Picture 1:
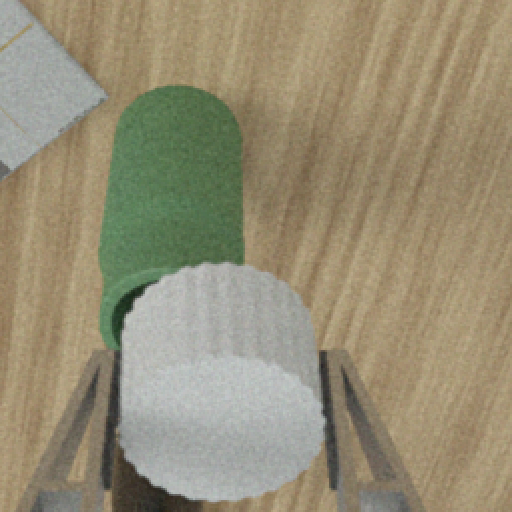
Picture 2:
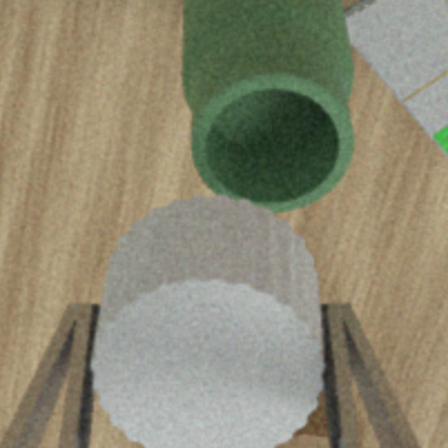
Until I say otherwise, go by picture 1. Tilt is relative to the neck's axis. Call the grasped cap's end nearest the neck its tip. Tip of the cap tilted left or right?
Left
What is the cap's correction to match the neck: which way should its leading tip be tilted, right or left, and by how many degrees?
Right, 2 degrees
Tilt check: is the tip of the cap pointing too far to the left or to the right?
left
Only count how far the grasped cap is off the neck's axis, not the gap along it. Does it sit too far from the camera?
No.
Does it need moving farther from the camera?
Yes.
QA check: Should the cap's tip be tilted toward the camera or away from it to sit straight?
The tip should be tilted 4° away from the camera.
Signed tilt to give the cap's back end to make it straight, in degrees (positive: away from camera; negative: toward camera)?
-4°
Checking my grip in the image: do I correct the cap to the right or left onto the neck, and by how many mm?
Left, 7 mm
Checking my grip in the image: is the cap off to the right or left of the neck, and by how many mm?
Right, 7 mm
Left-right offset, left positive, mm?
-7 mm
